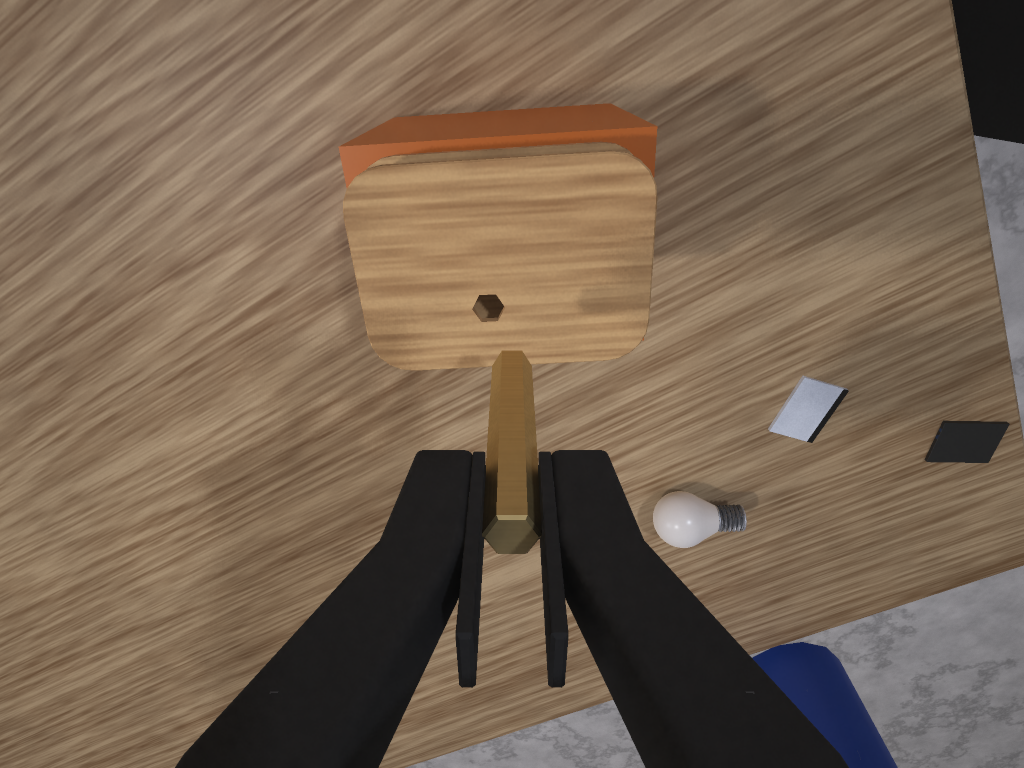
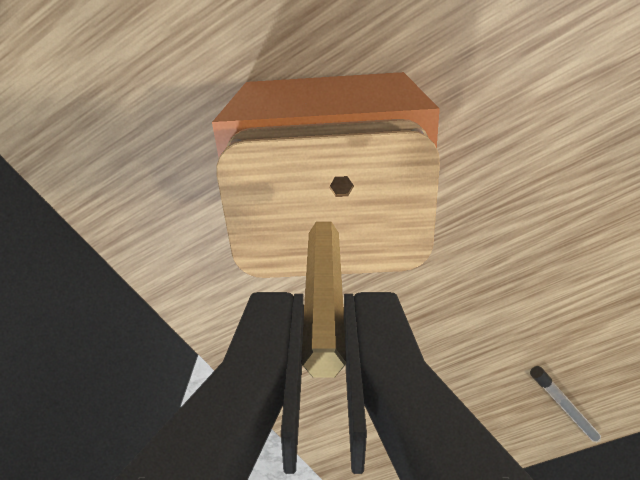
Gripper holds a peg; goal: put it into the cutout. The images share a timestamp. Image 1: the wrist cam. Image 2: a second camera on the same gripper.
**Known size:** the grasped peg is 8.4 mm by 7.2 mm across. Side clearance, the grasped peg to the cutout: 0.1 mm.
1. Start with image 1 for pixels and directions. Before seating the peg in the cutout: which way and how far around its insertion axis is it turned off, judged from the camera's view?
clockwise 3°
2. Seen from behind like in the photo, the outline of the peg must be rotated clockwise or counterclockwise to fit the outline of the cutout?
counterclockwise
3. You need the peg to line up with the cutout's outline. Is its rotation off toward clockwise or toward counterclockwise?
It's off toward clockwise.
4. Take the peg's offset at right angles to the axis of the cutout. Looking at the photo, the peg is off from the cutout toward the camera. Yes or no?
Yes
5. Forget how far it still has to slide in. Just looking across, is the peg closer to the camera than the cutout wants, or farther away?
closer
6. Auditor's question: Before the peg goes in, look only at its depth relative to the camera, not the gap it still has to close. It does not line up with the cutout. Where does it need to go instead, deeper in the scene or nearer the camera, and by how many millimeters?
Deeper in the scene, 0.6 mm
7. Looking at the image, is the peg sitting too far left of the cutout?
No
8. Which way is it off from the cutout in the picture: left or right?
Right
